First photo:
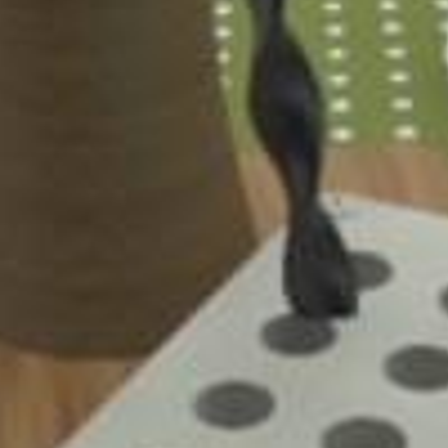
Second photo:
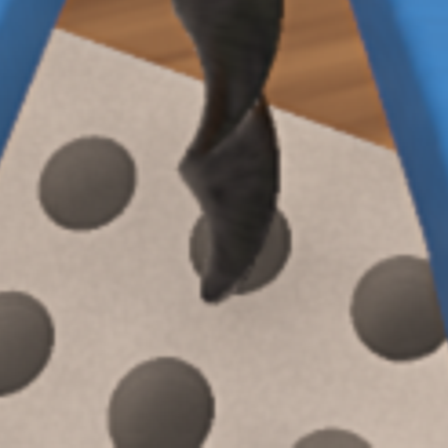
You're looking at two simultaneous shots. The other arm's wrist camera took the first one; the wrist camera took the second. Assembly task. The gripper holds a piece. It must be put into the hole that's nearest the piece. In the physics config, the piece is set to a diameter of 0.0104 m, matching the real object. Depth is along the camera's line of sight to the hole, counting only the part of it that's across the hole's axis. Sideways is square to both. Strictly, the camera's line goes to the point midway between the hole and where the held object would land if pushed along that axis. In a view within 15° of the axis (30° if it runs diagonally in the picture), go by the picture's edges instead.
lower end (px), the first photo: (324, 313)
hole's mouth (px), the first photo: (297, 334)
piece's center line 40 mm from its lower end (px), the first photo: (273, 44)
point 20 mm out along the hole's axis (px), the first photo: (295, 211)
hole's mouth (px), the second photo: (240, 243)
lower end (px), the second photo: (230, 264)
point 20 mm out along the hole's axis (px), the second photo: (209, 162)
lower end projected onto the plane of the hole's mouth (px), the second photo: (235, 278)
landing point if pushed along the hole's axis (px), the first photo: (325, 336)
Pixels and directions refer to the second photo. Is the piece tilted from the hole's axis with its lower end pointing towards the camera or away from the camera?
towards
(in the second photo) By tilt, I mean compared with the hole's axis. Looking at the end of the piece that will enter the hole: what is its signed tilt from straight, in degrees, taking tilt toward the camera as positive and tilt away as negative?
6°
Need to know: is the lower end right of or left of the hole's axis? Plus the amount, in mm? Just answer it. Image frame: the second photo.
left, 1.8 mm
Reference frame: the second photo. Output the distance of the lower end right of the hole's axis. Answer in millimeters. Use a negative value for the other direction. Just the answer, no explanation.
-1.8
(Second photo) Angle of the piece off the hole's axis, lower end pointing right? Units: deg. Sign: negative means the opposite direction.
-11
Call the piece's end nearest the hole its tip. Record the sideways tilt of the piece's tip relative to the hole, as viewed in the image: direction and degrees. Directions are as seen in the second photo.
Left, 11°
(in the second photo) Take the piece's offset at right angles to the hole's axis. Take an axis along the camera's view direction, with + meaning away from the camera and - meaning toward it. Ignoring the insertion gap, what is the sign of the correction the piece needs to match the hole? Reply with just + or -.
+
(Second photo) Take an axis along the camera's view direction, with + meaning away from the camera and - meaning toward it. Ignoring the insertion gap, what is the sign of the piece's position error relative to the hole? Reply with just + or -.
-
